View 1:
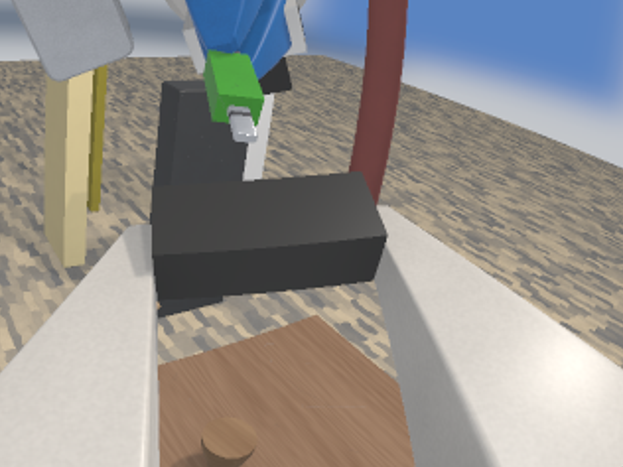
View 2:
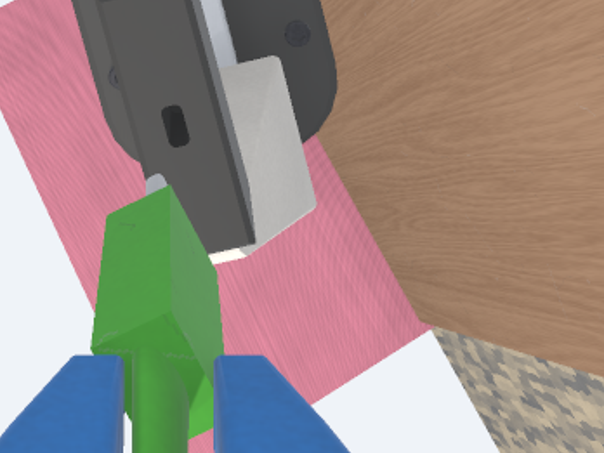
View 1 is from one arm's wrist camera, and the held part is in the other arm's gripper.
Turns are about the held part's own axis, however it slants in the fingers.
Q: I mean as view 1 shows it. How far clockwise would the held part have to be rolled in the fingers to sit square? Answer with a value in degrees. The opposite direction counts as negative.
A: -27

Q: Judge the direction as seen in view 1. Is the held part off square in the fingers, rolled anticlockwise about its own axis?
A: No

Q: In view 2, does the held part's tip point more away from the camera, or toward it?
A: Away

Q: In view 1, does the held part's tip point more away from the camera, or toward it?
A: Toward

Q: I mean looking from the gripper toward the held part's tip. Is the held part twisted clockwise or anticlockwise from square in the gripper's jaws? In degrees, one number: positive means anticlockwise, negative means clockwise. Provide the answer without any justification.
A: 27
